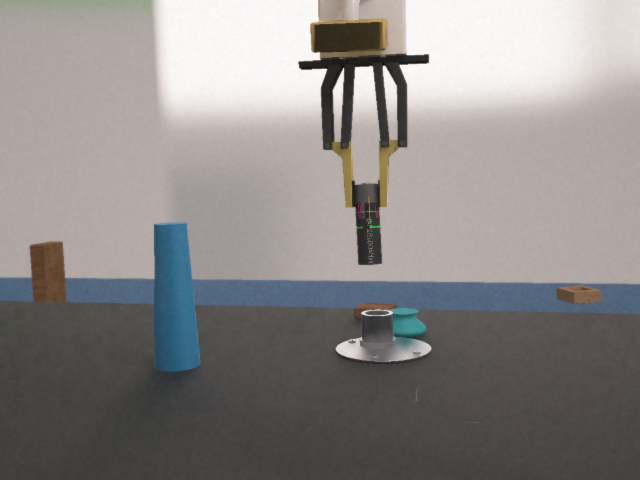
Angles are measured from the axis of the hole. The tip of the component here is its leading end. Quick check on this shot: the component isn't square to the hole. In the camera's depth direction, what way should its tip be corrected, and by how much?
Away from the camera, 4°

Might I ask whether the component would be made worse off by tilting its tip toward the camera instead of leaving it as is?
Yes

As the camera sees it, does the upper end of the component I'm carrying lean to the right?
No

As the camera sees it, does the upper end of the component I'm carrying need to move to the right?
Yes

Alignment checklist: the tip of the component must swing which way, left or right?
left

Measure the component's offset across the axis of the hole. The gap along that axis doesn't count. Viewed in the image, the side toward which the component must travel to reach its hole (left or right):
Right

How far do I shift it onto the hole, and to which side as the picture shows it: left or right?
5.0 mm to the right
